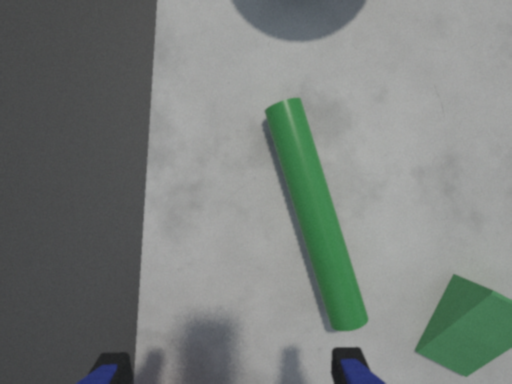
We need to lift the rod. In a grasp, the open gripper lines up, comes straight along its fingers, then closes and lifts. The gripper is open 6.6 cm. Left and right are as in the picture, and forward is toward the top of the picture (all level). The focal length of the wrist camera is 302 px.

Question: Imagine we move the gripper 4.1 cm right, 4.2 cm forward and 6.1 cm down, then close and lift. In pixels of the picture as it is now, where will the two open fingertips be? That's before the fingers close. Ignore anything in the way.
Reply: (255, 220) and (379, 217)

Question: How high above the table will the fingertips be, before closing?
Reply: 1.6 cm

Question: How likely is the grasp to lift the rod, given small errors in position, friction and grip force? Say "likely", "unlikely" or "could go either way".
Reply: could go either way

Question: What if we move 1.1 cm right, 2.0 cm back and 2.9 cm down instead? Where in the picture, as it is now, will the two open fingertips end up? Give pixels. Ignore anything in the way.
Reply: (185, 374) and (340, 370)

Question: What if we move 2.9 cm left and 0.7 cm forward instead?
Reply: (43, 343) and (242, 338)

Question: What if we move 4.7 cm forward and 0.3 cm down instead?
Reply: (135, 222) and (328, 217)

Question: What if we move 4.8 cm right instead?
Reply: (277, 365) and (476, 361)
